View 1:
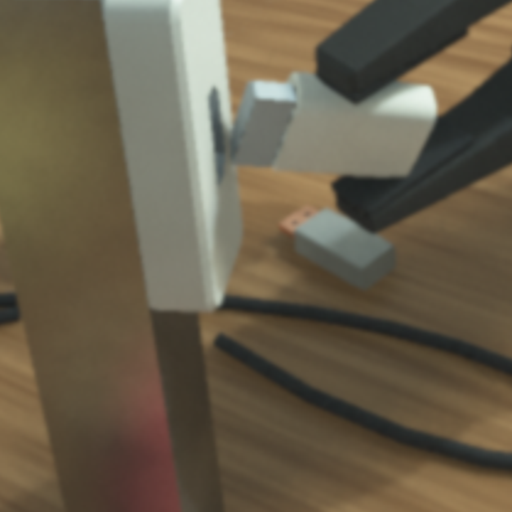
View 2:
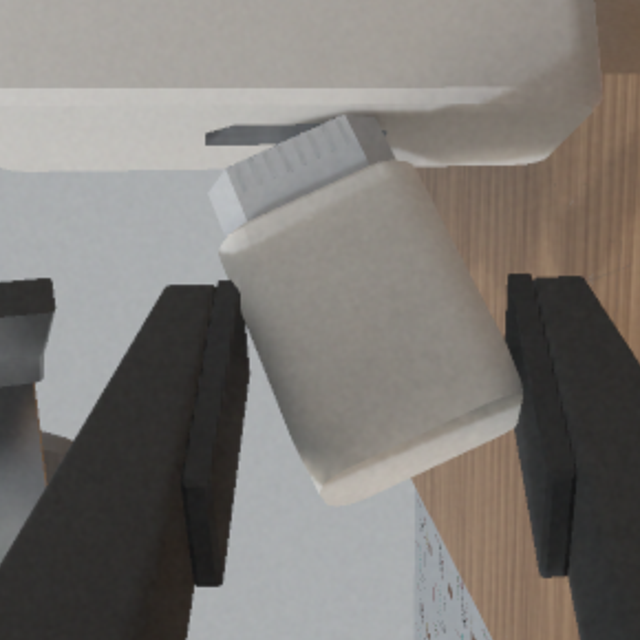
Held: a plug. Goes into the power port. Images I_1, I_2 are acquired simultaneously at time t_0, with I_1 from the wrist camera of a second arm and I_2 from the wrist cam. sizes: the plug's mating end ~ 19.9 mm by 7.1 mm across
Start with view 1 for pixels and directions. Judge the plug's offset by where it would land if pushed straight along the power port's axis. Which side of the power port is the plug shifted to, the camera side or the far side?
The far side, 3 mm.
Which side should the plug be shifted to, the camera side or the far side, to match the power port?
The camera side, 3 mm.
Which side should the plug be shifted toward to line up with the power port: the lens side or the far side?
the lens side
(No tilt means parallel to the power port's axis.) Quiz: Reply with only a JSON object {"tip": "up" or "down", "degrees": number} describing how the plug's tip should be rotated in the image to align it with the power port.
{"tip": "down", "degrees": 2}
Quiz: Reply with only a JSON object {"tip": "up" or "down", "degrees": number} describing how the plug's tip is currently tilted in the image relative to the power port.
{"tip": "up", "degrees": 2}
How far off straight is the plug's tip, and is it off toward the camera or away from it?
27°, toward the camera
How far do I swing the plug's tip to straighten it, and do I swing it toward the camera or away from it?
27°, away from the camera
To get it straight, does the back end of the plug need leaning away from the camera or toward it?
Toward the camera
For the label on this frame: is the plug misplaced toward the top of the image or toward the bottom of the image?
Top
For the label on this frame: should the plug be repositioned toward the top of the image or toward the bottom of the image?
Bottom
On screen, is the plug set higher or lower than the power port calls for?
higher
